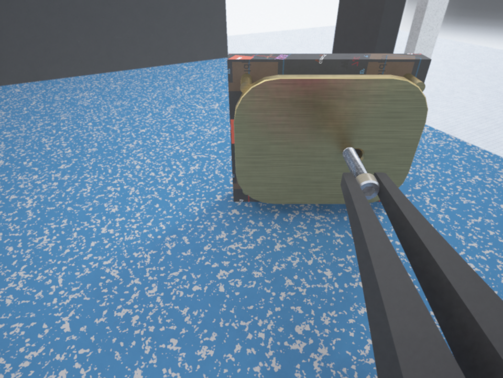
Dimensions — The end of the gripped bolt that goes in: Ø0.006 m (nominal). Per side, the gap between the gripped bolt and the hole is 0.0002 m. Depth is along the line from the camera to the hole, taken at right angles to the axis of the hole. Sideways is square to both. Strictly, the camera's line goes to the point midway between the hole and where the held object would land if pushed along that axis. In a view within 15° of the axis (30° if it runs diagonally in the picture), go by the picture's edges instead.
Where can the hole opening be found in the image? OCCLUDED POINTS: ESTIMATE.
[355, 155]
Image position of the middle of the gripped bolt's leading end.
[348, 152]
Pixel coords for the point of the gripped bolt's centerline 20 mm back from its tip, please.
[360, 176]
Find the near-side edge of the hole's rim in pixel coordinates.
[353, 150]
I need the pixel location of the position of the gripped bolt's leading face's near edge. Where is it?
[346, 147]
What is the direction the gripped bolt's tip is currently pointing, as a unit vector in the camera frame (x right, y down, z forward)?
[0.00, -0.58, 0.81]
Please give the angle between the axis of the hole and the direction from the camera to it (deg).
34
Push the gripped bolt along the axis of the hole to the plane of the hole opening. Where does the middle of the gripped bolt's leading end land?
[348, 151]
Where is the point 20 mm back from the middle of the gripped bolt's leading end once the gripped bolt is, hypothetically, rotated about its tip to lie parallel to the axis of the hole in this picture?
[360, 176]
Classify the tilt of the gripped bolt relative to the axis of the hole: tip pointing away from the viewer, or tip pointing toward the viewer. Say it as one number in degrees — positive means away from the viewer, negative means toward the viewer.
0
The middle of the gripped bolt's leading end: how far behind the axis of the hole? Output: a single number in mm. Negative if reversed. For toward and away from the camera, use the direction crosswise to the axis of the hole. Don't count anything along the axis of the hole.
-4.2
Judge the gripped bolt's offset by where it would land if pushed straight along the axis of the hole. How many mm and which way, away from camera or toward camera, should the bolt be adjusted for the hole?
4.2 mm away from the camera.
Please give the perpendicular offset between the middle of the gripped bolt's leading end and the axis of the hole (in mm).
4.7
